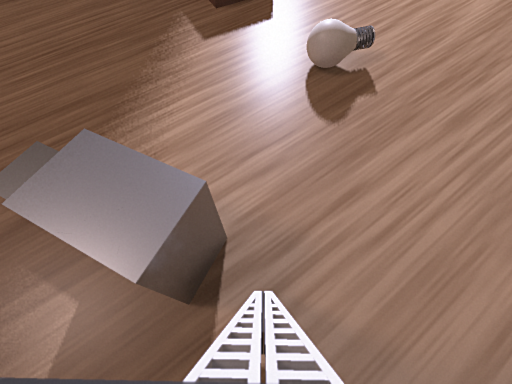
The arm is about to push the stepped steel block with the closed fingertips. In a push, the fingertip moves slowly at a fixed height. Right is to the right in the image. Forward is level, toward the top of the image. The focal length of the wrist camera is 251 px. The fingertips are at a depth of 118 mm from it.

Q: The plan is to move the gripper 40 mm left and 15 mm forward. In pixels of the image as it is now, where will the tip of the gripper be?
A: (183, 267)

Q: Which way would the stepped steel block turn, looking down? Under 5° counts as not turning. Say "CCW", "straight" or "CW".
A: straight

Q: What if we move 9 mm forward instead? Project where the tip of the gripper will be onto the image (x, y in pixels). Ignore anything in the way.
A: (262, 279)

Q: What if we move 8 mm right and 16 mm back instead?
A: (282, 339)
